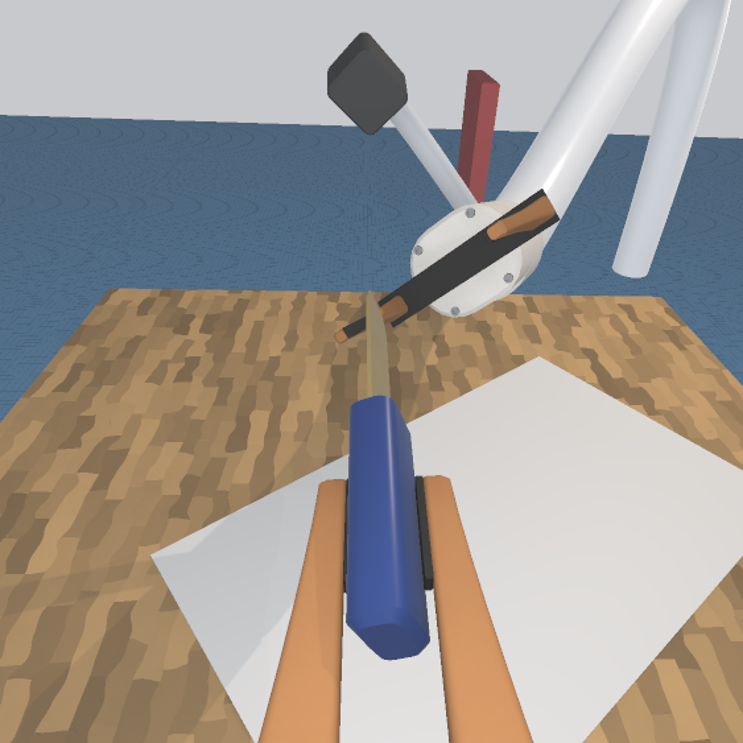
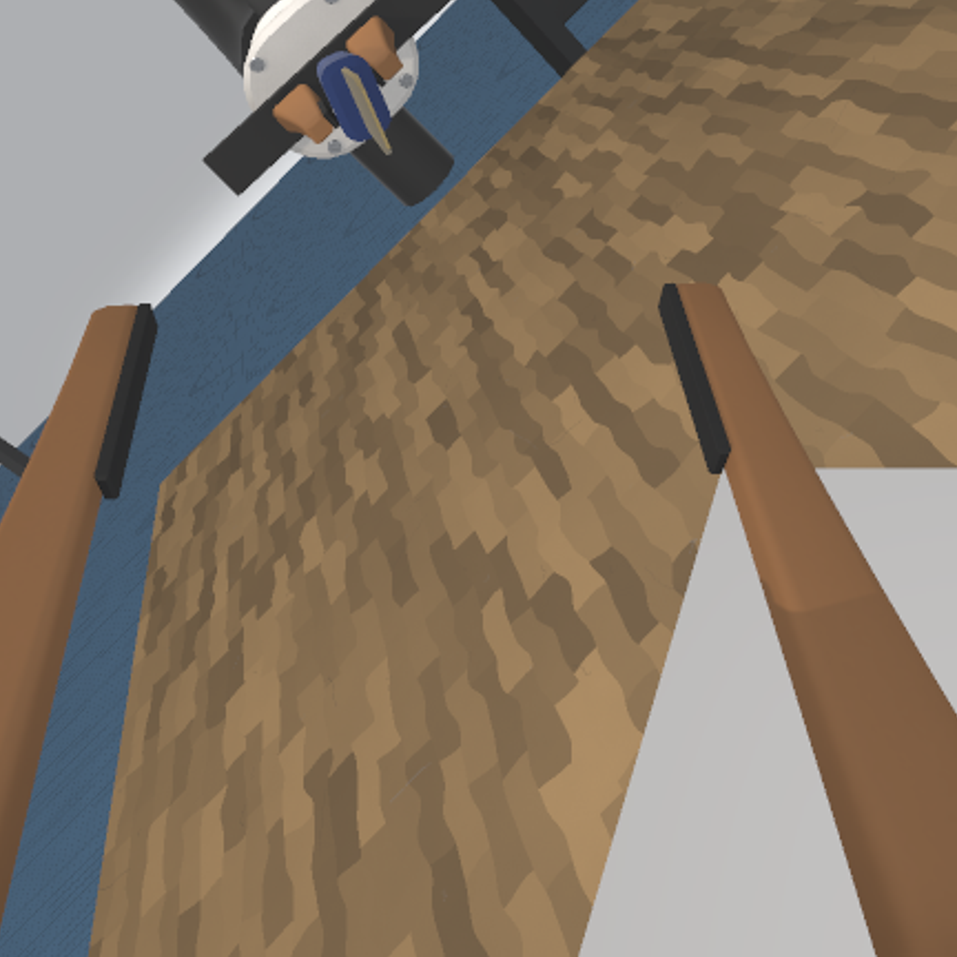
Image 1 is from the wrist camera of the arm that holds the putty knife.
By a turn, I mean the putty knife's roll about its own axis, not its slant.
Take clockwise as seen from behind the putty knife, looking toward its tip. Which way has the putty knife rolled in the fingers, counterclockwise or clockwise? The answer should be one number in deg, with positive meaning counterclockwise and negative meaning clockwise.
19
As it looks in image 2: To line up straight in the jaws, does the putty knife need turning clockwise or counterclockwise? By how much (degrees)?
counterclockwise, 19°
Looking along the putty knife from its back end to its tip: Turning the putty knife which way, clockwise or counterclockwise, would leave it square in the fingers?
clockwise
